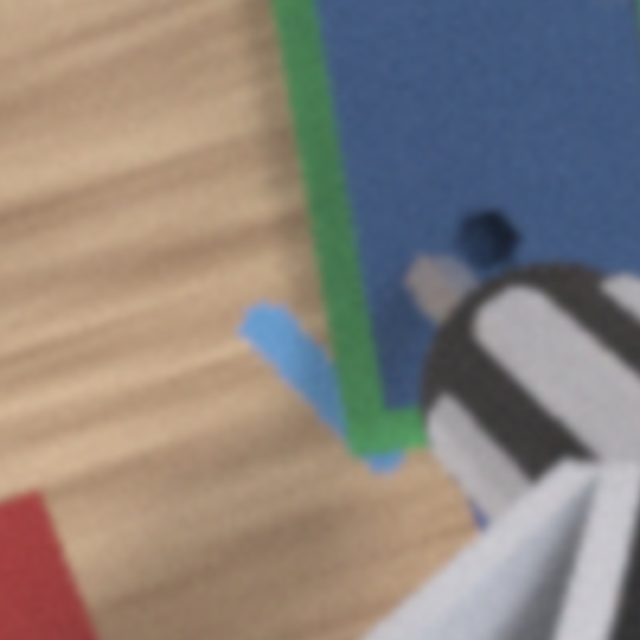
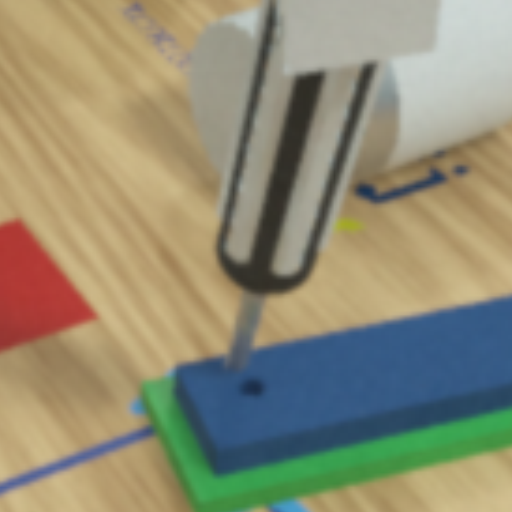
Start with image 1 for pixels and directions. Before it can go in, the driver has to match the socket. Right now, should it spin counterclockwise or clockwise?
counterclockwise

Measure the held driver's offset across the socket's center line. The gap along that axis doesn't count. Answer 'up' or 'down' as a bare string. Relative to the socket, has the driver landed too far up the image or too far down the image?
down

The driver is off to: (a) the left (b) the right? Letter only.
a

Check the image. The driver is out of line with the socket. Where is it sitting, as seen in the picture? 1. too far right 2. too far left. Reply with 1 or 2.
2

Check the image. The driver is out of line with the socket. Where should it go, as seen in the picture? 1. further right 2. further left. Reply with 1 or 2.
1

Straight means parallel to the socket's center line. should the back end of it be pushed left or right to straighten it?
left

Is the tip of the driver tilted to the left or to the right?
The tip is tilted to the left.
